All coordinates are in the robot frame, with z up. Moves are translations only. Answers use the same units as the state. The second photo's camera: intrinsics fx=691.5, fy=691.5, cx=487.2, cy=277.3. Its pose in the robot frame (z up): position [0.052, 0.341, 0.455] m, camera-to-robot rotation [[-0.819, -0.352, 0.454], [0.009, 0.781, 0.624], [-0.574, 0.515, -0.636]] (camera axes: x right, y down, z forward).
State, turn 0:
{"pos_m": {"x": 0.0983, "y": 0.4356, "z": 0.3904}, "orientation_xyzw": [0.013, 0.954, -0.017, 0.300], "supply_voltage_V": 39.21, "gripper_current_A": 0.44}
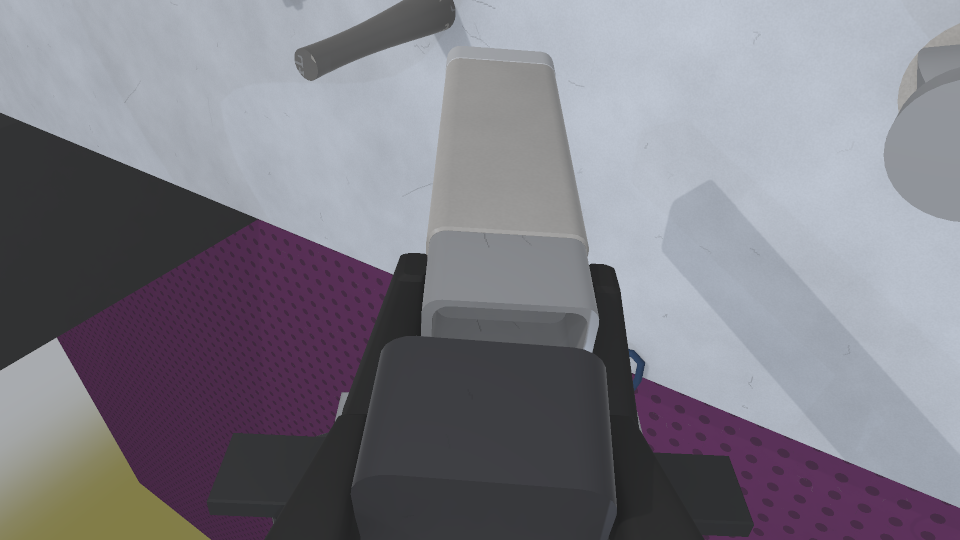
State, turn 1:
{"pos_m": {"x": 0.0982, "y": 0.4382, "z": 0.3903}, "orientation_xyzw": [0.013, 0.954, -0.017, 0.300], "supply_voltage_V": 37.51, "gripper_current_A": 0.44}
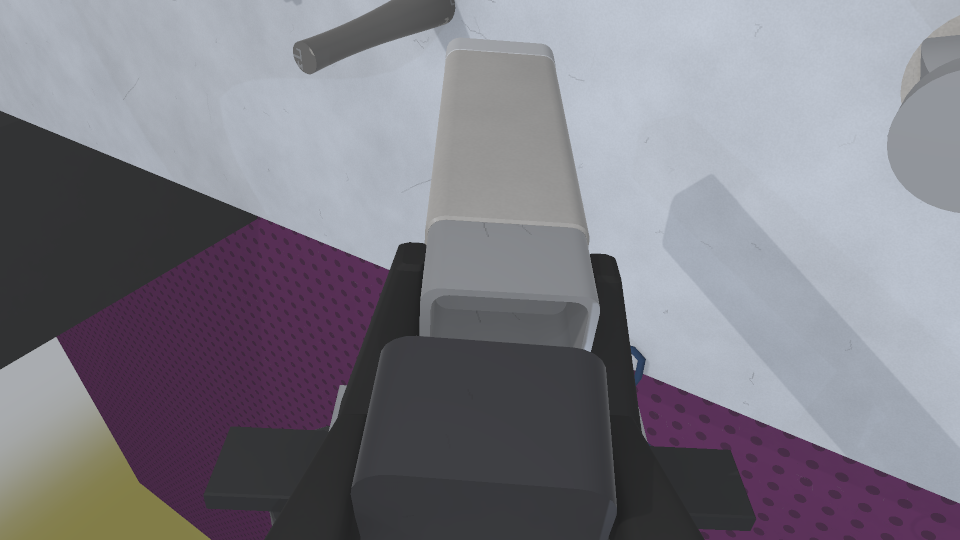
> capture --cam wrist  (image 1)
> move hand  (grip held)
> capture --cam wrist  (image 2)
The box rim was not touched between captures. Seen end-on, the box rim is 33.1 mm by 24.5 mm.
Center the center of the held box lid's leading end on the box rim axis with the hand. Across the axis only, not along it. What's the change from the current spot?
{"x": -0.0025, "y": -0.0034, "z": -0.0018}
